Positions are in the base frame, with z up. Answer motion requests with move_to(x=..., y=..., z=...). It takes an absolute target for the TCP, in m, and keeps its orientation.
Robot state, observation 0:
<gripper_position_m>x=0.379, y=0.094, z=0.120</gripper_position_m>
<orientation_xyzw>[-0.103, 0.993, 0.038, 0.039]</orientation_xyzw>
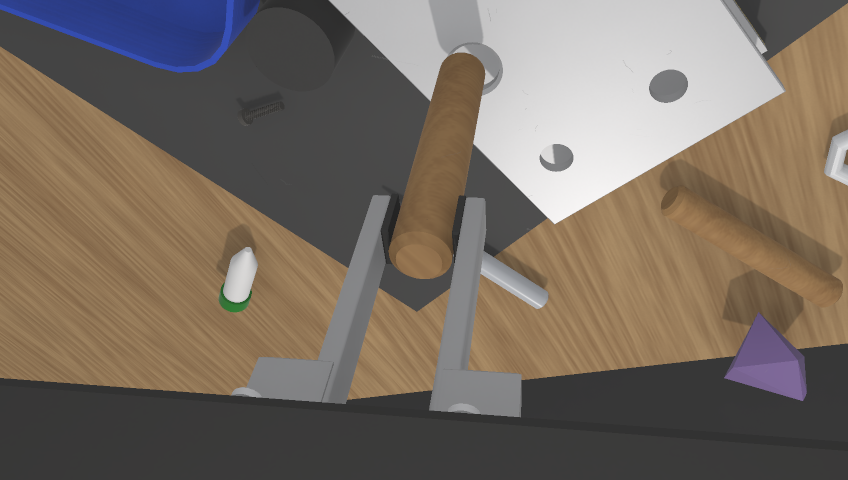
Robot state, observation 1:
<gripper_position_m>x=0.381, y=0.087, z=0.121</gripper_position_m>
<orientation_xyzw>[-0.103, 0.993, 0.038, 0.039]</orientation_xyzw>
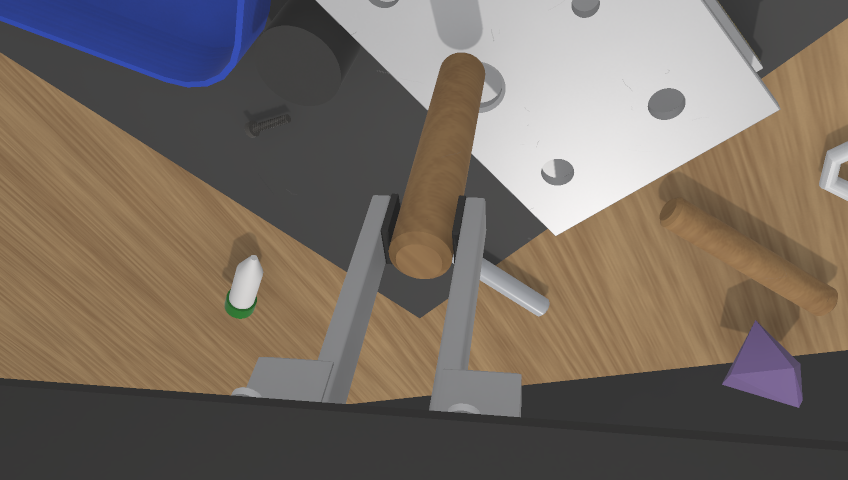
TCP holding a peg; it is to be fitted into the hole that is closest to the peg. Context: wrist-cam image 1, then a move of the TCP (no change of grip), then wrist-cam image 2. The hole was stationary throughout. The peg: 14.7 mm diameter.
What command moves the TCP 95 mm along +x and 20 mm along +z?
move_to(x=0.476, y=0.087, z=0.141)

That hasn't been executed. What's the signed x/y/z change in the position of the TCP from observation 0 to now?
x=0.002, y=-0.007, z=0.001
